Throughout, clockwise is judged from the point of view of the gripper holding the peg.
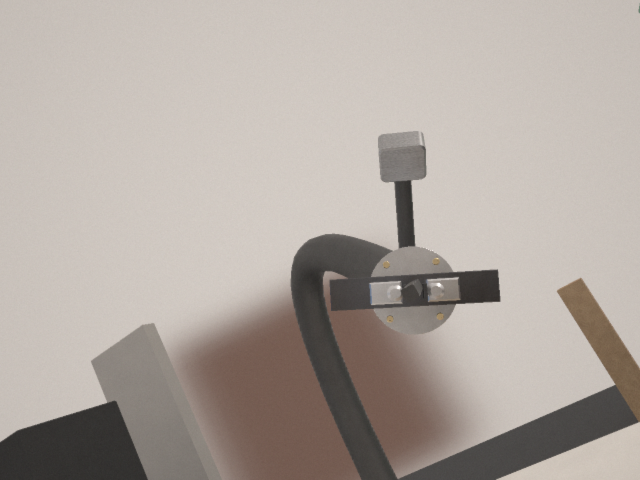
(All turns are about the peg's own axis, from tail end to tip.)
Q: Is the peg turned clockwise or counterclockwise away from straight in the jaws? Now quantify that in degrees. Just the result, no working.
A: Clockwise, 24.9°
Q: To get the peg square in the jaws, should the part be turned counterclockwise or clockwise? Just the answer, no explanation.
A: Counterclockwise
